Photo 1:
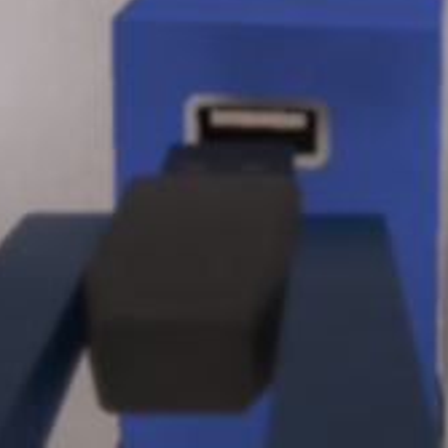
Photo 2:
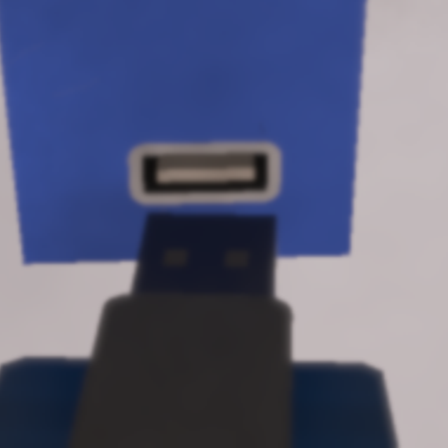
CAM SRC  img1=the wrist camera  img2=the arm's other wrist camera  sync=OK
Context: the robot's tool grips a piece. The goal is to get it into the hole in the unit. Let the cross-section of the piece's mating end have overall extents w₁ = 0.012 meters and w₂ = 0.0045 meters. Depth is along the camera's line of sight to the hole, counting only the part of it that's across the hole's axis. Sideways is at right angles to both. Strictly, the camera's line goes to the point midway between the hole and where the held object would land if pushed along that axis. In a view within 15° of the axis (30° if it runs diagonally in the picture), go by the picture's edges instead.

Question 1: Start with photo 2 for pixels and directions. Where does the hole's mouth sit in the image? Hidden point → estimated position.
(205, 173)

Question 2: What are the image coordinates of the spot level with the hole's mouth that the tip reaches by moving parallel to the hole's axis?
(214, 173)

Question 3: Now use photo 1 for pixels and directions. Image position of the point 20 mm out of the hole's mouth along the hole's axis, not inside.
(214, 226)

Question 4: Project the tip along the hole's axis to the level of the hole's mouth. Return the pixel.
(248, 130)

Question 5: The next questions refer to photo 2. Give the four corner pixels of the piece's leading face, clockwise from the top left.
(146, 210), (277, 212), (277, 250), (148, 248)

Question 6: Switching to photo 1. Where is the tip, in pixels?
(233, 163)

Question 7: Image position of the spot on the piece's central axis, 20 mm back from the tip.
(199, 277)

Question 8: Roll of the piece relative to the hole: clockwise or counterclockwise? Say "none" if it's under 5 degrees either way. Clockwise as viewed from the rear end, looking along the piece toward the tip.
none

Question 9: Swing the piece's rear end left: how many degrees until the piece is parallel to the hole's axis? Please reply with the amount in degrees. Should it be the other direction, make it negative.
4

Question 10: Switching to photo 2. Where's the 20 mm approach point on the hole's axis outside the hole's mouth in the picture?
(198, 339)

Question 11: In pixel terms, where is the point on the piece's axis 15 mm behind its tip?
(195, 368)

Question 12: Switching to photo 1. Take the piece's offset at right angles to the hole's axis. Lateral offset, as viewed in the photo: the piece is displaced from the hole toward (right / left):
Left

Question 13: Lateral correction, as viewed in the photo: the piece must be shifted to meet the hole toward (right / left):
Right

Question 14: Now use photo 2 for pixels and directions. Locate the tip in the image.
(212, 230)

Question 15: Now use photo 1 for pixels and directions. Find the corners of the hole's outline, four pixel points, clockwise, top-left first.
(196, 104), (317, 109), (317, 156), (196, 151)

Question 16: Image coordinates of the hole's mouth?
(256, 130)

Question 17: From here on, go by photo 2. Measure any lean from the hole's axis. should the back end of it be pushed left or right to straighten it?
right

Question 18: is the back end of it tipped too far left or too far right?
left
